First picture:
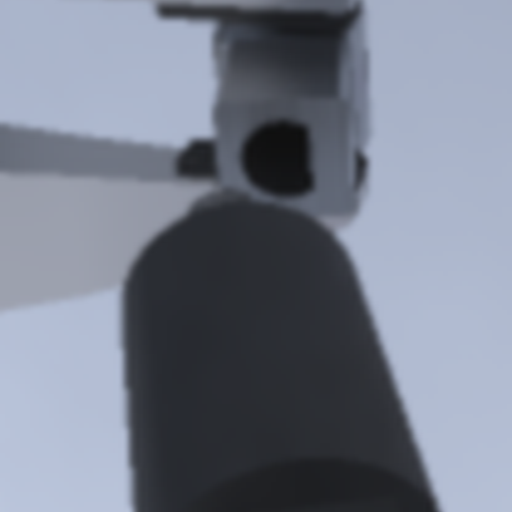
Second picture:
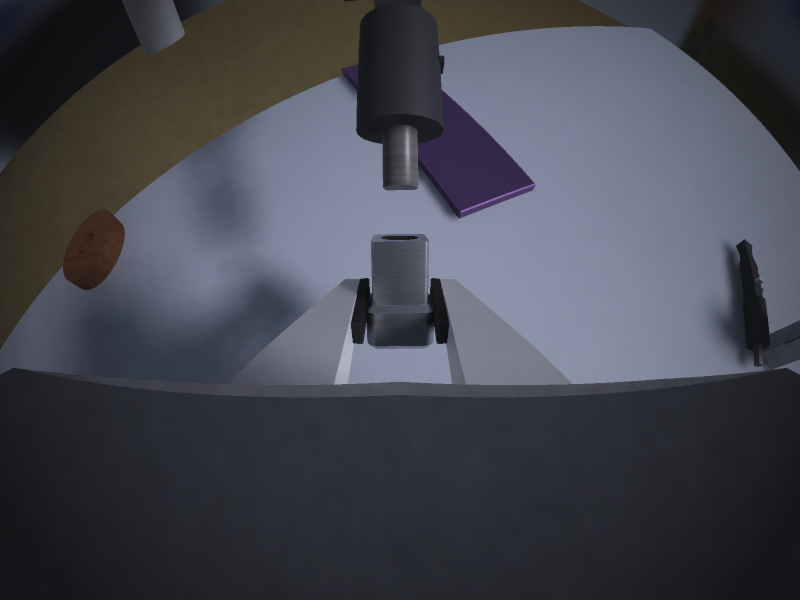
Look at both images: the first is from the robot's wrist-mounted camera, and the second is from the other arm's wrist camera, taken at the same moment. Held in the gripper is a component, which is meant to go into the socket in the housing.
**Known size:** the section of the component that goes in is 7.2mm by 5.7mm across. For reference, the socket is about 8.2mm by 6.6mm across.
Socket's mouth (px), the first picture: (284, 160)
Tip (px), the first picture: (226, 224)
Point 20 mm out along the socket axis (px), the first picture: (270, 280)
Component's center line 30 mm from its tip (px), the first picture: (272, 452)
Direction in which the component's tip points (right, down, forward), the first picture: [-0.26, -0.52, 0.81]
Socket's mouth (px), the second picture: (399, 237)
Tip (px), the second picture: (400, 188)
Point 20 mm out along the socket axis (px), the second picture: (399, 146)
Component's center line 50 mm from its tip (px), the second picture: (398, 4)
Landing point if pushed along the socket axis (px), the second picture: (400, 240)
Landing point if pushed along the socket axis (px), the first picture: (237, 163)

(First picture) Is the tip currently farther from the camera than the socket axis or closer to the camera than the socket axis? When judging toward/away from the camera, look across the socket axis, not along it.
Farther

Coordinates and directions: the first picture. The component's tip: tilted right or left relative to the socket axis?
Left

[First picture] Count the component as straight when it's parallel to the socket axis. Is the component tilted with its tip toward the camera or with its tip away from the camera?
It's tilted 3° with its tip away from the camera.

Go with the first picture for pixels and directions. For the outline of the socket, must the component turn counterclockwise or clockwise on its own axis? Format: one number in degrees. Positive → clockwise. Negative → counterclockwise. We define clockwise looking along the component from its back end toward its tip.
-3

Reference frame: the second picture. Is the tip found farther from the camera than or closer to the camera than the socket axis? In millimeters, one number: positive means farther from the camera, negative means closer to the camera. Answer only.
-4.3

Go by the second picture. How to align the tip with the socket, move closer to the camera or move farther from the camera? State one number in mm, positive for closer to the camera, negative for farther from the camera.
-4.3
